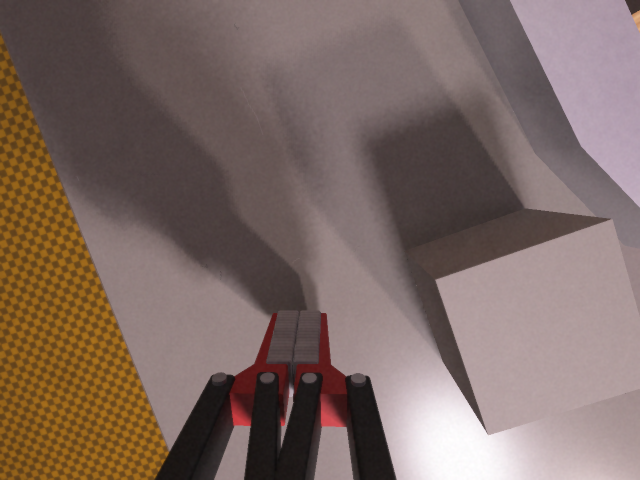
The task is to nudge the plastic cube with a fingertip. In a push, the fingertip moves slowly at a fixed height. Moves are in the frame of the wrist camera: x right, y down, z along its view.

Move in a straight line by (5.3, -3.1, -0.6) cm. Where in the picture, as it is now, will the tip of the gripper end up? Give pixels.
(432, 251)

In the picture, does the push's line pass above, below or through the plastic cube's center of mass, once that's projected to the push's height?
Above it

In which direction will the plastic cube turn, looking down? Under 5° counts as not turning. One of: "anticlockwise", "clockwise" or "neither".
clockwise

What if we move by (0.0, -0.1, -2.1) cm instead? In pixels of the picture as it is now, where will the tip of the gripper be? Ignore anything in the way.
(297, 335)

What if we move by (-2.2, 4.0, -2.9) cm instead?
(230, 461)

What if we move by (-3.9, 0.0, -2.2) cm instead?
(188, 339)
